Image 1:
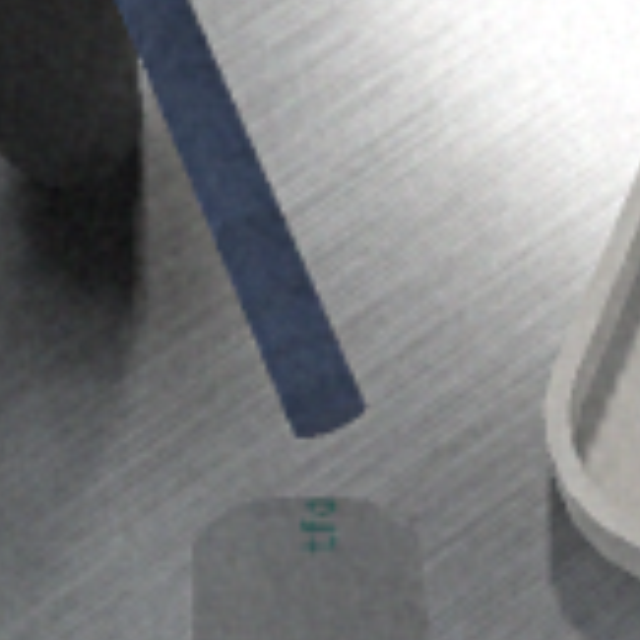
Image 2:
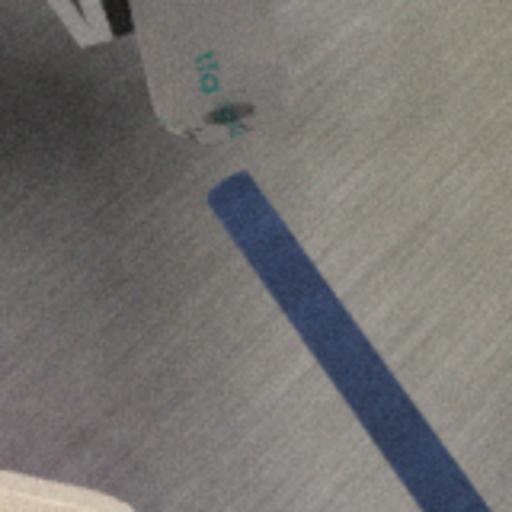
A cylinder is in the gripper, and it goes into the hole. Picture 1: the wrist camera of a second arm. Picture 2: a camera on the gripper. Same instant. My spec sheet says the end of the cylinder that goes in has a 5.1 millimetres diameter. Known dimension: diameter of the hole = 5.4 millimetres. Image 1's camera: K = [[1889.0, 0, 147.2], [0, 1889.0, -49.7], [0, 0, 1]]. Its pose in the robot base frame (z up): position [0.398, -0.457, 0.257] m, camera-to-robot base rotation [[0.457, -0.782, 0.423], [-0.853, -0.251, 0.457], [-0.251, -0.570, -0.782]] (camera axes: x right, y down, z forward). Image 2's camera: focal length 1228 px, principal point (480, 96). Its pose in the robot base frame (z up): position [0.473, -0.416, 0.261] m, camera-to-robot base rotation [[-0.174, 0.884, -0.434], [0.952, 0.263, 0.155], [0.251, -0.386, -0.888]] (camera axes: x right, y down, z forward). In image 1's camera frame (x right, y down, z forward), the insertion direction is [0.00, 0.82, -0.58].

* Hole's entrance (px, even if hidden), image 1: (305, 530)
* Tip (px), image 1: (330, 420)
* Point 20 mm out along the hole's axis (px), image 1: (291, 241)
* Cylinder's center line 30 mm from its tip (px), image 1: (171, 45)
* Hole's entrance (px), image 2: (228, 114)
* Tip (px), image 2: (227, 188)
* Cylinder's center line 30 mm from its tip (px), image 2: (400, 432)
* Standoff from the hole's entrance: 7.4 mm
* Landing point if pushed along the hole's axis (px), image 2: (211, 121)
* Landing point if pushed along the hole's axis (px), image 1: (336, 533)

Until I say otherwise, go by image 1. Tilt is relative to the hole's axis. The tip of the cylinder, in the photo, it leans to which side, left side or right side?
right

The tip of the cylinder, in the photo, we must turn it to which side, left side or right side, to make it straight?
left

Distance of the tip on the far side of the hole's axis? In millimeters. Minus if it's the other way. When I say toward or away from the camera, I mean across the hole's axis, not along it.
0.8

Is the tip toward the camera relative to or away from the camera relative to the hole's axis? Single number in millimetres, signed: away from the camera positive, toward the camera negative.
0.8

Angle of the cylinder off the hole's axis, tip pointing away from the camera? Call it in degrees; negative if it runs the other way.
4

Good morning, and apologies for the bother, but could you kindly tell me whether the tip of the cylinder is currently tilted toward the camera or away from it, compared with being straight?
Away
